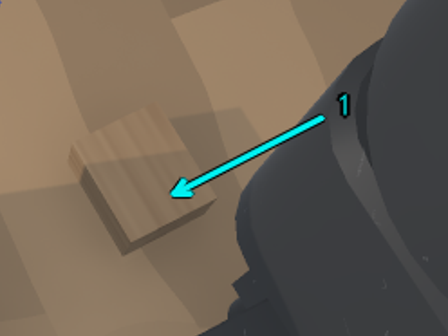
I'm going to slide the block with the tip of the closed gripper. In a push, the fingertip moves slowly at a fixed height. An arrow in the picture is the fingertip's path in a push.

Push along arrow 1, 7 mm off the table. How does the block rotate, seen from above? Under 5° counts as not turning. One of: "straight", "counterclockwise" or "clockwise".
clockwise

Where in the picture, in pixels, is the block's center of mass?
(139, 179)
